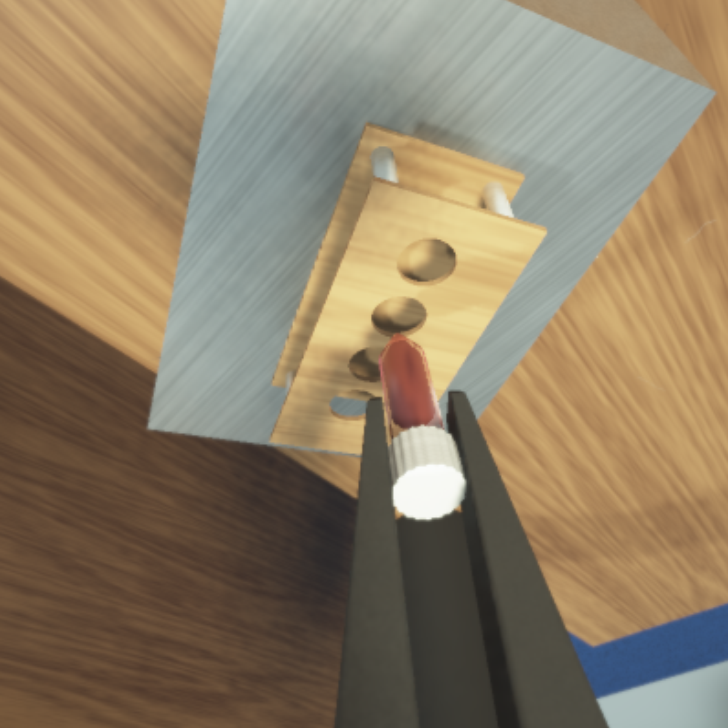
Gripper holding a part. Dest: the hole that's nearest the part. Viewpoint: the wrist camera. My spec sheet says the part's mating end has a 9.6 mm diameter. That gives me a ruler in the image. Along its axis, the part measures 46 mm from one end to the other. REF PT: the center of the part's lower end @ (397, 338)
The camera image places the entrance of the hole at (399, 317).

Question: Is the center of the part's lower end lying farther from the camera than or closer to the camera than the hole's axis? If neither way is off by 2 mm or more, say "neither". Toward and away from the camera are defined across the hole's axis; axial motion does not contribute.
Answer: Closer
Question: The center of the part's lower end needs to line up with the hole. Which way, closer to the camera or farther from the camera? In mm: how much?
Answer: Farther, 2.8 mm
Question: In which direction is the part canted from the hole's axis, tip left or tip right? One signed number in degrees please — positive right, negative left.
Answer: -2
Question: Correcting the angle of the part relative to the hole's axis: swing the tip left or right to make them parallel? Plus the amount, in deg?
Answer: Right, 2°
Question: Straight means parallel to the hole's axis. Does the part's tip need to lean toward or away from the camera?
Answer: It needs to lean toward the camera.
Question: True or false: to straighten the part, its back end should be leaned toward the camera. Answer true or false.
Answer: false
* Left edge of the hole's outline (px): (371, 321)
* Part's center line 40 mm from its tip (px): (424, 465)
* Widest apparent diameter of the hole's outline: 56 px
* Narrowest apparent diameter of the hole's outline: 41 px
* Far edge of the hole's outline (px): (401, 337)
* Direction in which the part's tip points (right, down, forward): [-0.13, -0.58, 0.81]
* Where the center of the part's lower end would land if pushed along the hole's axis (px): (393, 309)
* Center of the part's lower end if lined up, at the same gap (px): (403, 346)
